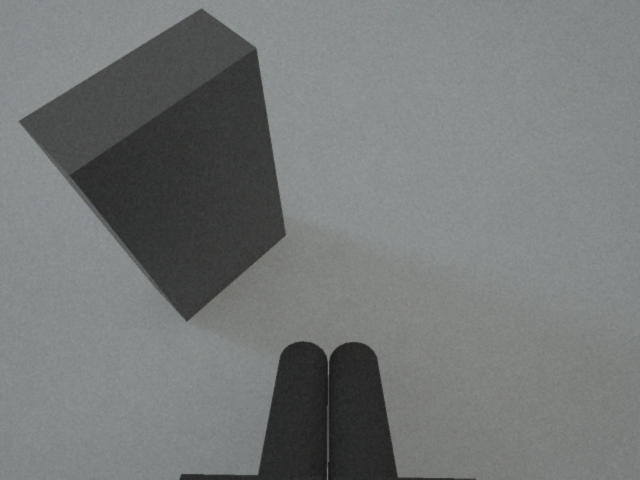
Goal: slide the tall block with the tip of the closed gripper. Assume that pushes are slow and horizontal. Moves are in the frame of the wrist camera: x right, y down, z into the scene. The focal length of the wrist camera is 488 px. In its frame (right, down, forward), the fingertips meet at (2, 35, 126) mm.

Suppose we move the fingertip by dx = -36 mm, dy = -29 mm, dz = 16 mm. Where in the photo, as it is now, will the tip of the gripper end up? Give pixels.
(204, 260)

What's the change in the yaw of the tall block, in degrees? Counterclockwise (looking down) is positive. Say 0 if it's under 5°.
-41
